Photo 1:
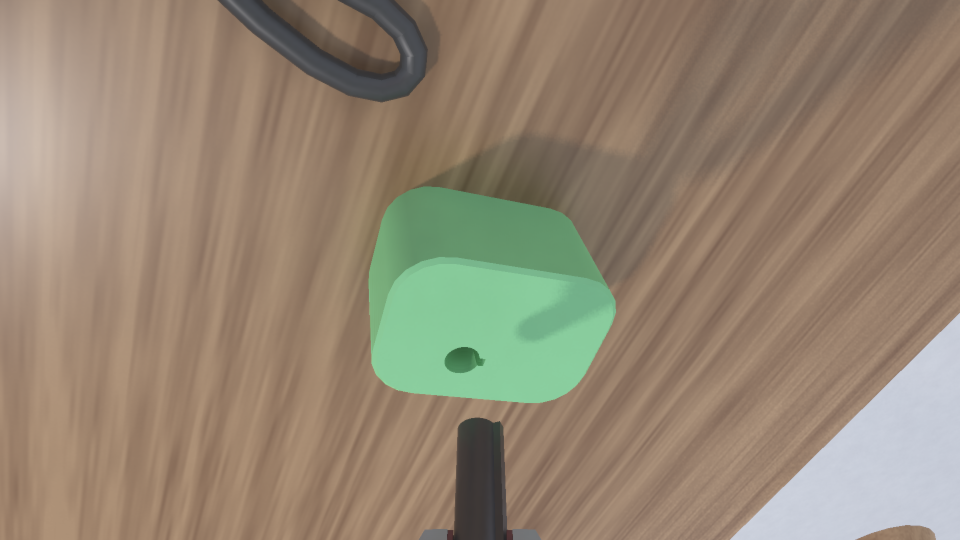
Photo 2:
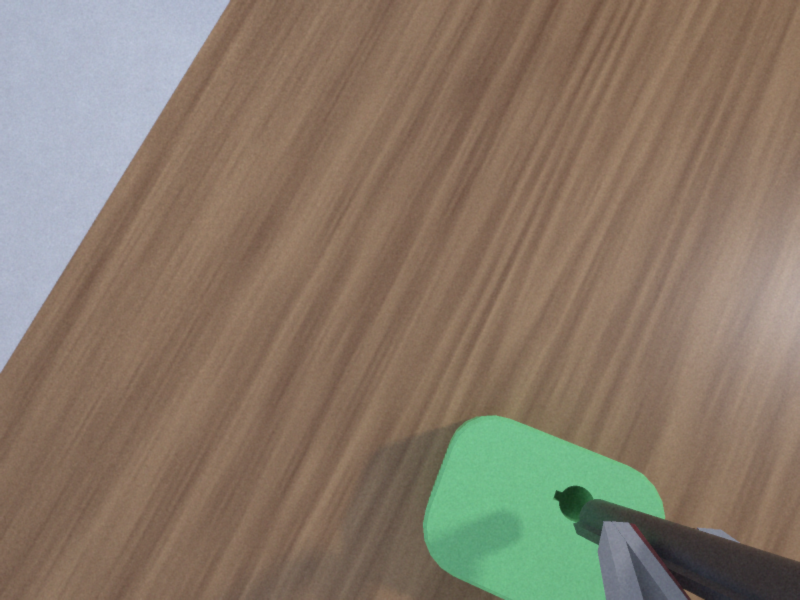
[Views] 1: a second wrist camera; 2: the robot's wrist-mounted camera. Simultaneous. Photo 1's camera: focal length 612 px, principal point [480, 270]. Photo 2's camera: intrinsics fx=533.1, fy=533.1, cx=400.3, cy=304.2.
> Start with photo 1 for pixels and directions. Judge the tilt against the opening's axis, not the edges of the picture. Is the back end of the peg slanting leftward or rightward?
It slants leftward.
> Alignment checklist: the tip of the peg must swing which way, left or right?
left
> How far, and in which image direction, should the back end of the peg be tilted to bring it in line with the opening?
10° to the right
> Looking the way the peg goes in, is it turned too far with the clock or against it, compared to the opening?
Against it
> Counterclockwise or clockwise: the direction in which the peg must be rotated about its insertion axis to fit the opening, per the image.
clockwise
